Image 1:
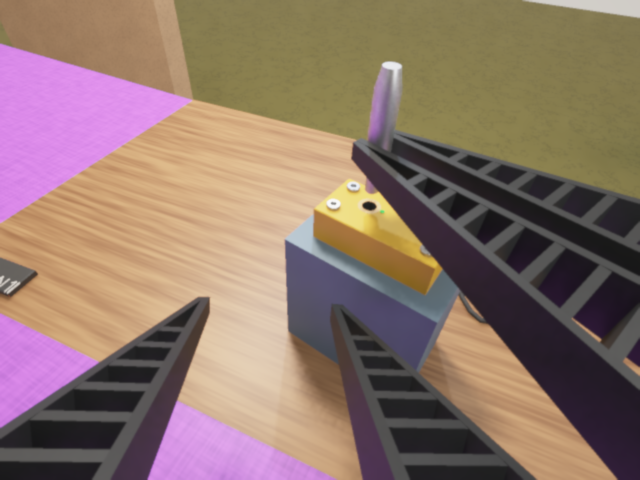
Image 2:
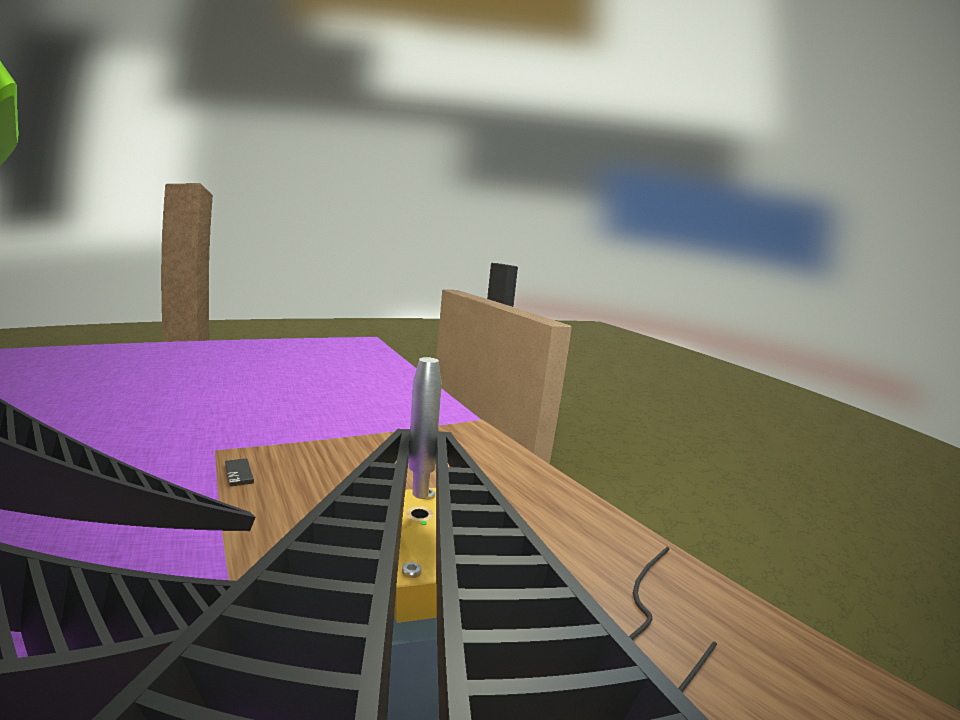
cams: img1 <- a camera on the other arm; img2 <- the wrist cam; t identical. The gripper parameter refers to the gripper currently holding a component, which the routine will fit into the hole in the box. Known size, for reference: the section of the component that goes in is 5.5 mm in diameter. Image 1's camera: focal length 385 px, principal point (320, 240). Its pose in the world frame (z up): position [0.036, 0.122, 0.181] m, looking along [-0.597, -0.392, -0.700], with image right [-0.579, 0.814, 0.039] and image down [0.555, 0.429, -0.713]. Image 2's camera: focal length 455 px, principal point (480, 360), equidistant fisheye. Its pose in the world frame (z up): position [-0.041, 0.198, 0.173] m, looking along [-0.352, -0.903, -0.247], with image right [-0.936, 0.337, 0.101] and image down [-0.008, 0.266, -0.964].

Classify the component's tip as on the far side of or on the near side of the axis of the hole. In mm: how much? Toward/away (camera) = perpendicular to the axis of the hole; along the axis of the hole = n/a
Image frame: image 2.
0 mm
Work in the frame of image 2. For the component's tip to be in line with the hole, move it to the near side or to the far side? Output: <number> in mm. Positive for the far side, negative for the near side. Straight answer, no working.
0
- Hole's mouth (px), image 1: (369, 206)
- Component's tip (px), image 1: (371, 191)
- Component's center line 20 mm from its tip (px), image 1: (379, 145)
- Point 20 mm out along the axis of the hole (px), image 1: (376, 162)
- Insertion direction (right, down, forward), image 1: [-0.04, 0.71, 0.70]
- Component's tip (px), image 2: (420, 495)
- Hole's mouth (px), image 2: (419, 513)
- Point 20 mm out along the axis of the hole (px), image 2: (422, 462)
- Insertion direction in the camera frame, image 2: [-0.10, 0.96, 0.25]
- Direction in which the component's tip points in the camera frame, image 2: [-0.10, 0.96, 0.25]
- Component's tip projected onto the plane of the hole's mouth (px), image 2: (419, 513)
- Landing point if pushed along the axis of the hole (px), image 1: (369, 206)
